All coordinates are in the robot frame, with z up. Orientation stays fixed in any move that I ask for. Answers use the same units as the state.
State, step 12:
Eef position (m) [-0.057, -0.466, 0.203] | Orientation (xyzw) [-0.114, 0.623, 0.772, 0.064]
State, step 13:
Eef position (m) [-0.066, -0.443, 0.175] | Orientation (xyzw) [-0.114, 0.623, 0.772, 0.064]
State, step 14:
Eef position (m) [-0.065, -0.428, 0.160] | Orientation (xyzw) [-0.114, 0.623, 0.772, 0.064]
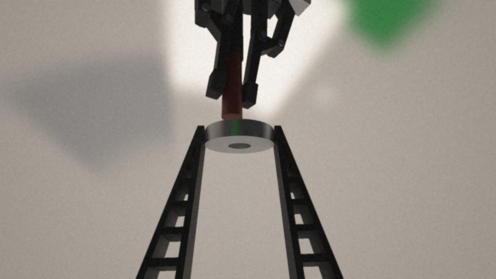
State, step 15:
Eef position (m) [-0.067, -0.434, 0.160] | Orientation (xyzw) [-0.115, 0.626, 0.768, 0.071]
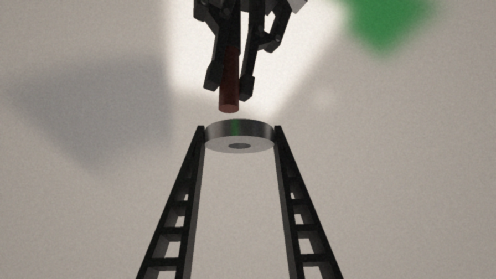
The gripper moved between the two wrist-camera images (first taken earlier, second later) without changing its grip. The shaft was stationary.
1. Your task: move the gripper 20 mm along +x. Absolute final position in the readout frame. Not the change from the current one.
[-0.047, -0.434, 0.160]
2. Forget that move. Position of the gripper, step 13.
[-0.066, -0.443, 0.175]
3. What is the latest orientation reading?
[-0.115, 0.626, 0.768, 0.071]
